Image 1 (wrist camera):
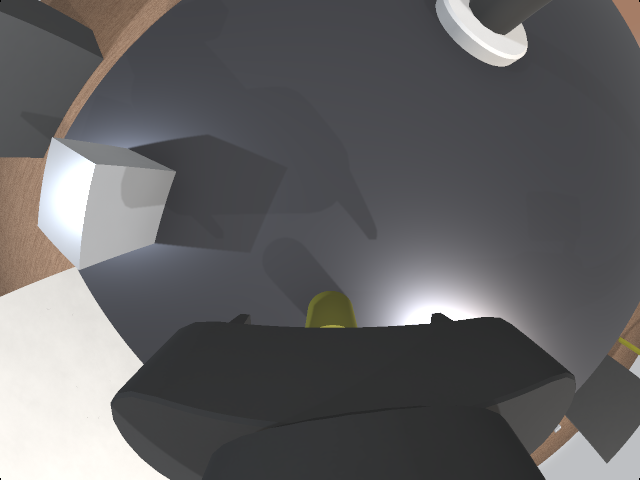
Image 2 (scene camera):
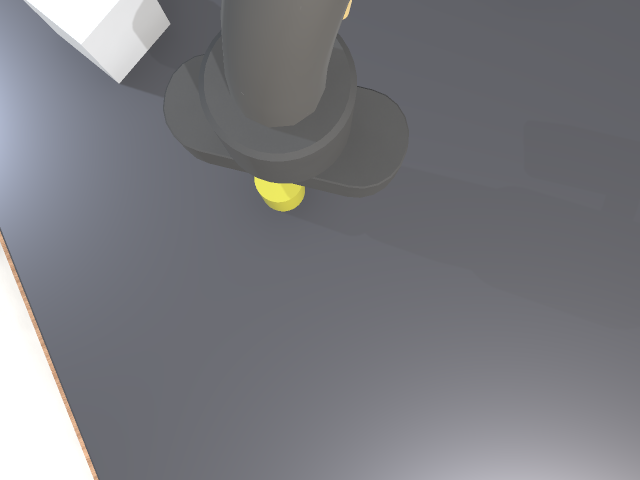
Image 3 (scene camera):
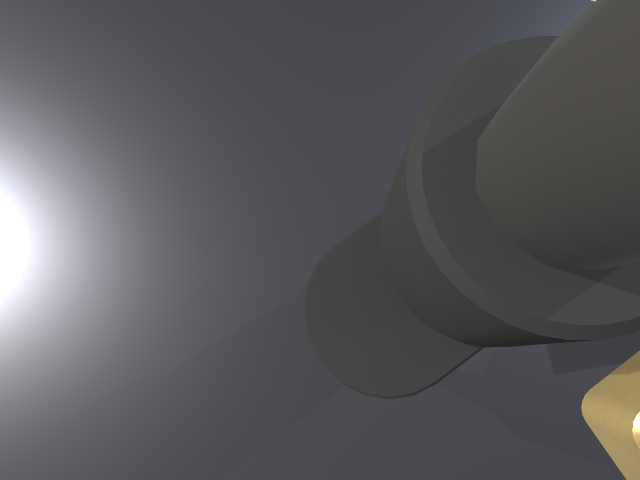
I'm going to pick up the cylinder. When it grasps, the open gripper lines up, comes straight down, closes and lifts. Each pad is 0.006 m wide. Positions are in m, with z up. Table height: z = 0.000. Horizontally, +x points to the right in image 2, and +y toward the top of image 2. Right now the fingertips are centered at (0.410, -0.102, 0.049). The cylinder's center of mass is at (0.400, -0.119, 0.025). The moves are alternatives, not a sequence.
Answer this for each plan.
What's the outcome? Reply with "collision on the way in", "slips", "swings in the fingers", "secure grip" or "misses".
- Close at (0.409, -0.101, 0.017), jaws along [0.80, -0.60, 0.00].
slips
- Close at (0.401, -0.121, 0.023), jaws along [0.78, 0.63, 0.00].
secure grip
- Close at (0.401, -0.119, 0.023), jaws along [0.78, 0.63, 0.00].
secure grip
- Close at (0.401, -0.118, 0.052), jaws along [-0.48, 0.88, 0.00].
misses
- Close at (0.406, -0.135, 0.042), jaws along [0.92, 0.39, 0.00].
slips
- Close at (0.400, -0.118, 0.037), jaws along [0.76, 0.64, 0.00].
secure grip
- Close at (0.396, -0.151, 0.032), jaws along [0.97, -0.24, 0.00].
misses
